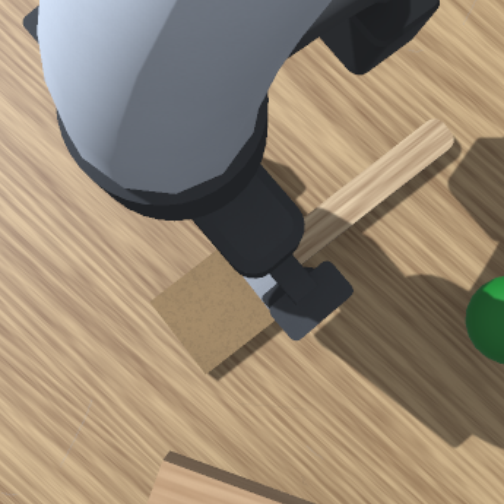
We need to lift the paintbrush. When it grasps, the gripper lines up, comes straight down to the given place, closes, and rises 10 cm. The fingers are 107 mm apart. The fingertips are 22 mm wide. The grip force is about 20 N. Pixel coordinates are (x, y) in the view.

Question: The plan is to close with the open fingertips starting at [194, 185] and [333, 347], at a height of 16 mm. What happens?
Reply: The fingers miss it, and close on air.
